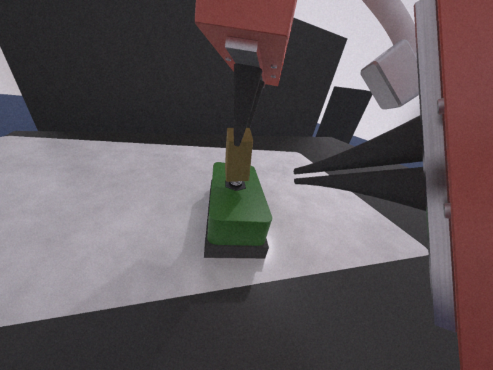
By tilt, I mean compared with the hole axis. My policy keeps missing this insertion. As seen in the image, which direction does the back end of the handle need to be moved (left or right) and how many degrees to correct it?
Right, 3 degrees
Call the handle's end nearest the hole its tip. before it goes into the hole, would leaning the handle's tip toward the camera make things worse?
no
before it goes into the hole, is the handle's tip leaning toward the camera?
no
